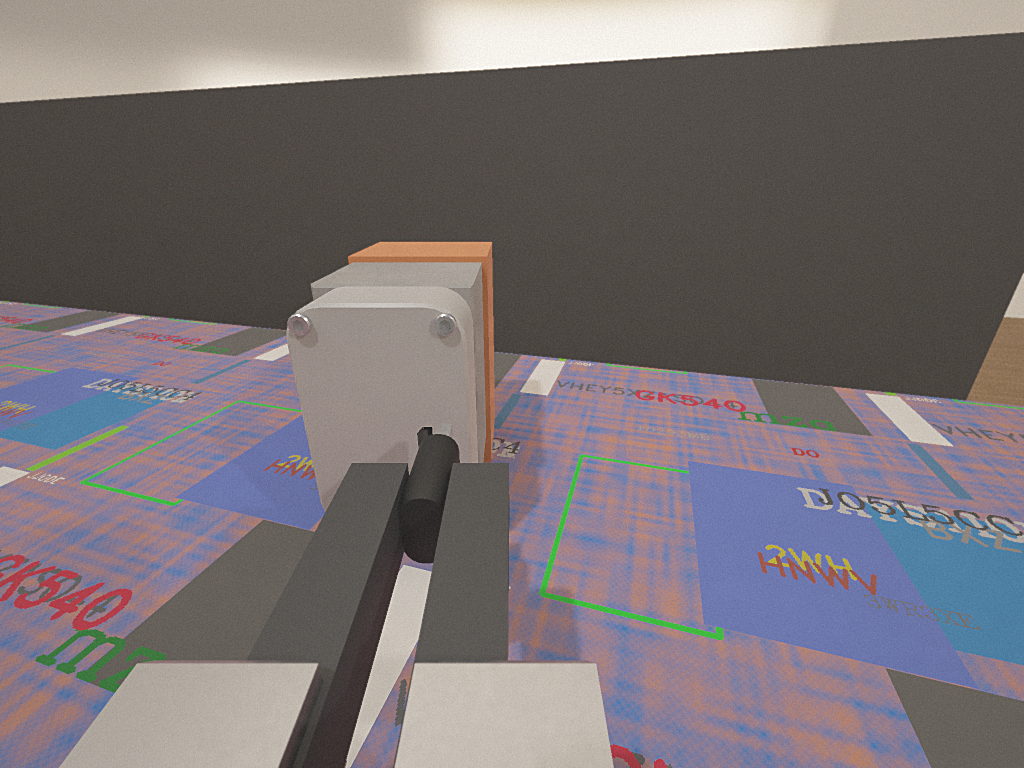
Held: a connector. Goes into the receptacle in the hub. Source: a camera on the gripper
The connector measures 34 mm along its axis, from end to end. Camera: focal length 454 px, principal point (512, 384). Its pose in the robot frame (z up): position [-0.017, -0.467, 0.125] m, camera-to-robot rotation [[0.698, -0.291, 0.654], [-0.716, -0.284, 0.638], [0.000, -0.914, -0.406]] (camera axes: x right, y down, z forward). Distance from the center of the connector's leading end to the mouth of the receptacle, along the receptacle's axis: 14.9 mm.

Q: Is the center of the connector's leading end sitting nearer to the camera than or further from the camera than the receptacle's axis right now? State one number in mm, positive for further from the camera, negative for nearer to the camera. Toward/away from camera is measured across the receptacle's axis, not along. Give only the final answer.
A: -11.8

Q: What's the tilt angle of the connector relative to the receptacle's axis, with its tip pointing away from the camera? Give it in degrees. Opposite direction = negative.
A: 1

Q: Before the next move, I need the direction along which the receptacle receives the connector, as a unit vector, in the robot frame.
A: [0.72, 0.70, 0.00]

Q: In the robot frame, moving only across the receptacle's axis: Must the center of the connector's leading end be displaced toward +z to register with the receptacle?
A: No

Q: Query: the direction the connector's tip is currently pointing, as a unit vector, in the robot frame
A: [0.71, 0.70, -0.02]

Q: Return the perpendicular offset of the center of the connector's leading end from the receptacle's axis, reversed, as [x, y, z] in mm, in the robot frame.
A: [-5.9, 6.1, -9.6]
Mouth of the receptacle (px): (426, 447)
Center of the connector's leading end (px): (445, 446)
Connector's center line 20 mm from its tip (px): (434, 490)
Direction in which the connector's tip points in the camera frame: [-0.01, -0.39, 0.92]
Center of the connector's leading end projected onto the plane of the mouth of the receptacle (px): (451, 419)
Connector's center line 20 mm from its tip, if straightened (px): (433, 492)
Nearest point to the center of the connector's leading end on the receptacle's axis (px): (416, 475)
